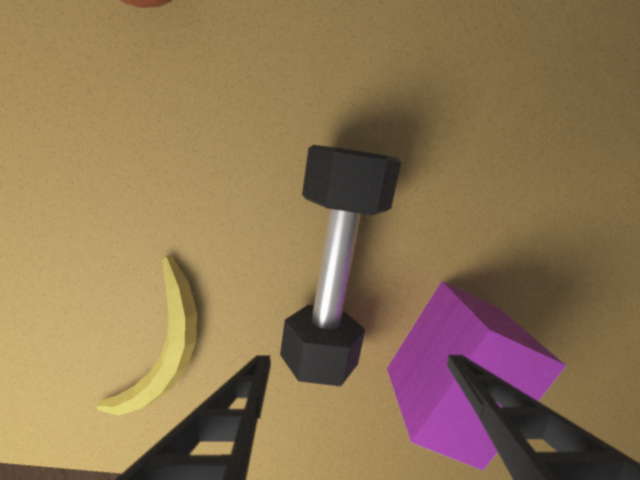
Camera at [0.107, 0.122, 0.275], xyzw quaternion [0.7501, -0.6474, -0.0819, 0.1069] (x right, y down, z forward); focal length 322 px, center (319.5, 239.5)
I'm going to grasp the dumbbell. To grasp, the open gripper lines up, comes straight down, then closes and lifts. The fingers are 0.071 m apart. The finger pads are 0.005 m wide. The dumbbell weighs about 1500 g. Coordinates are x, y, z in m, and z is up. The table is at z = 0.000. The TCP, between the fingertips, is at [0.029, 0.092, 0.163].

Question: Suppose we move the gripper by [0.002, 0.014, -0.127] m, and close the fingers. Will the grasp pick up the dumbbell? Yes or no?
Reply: No

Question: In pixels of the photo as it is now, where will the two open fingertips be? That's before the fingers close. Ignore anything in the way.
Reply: [274, 253] and [365, 253]

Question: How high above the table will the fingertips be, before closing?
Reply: 0.036 m

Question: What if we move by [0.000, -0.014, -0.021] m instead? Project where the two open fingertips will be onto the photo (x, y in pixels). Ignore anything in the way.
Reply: [307, 336] and [459, 335]

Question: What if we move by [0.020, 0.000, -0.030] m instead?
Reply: [284, 285] and [433, 285]
